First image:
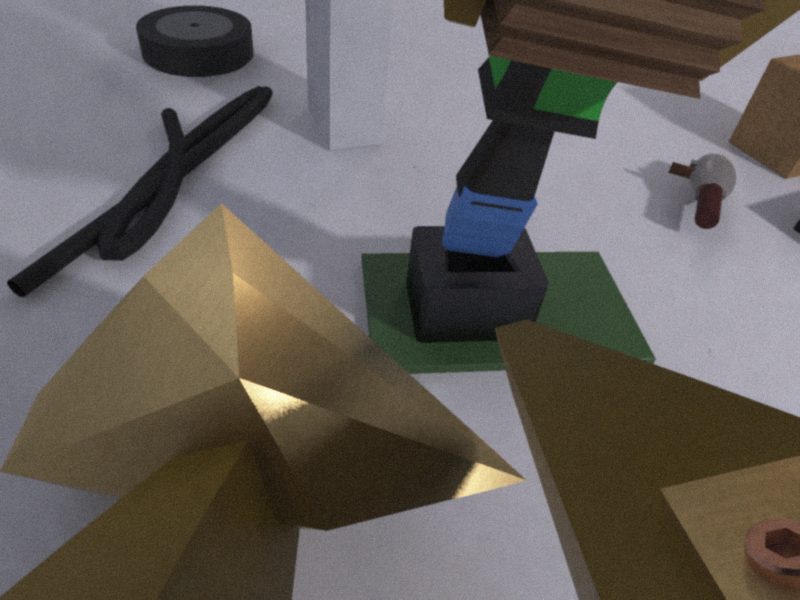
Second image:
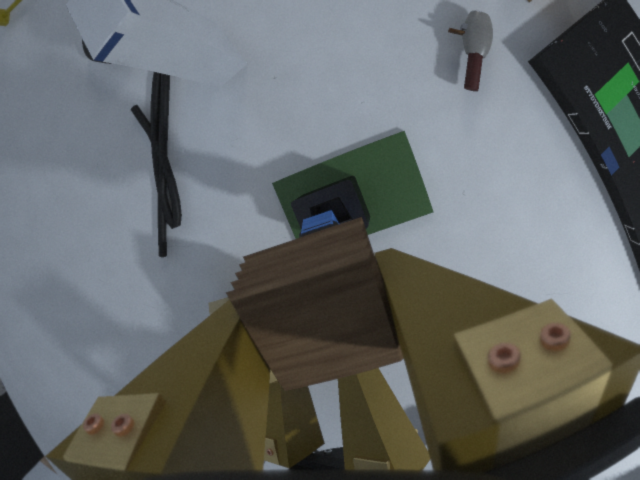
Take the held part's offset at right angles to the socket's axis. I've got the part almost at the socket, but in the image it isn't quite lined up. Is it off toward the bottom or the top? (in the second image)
bottom
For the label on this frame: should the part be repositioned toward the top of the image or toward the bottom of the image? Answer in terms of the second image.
Top
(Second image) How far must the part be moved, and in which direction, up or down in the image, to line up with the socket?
3 mm up
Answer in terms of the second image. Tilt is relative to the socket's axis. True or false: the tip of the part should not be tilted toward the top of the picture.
True
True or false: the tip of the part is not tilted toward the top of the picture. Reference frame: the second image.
False
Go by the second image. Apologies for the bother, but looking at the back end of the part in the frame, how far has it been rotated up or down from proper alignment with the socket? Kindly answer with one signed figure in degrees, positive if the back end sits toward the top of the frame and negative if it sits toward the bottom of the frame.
-5.8°
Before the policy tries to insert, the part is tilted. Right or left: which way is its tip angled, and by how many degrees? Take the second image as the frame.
Left, 10.6 degrees
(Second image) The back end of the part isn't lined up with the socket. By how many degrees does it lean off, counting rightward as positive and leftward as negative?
+10.6°
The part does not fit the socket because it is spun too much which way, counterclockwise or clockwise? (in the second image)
clockwise
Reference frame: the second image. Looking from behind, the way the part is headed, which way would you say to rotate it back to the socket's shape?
Counterclockwise.
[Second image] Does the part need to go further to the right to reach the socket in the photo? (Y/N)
Y
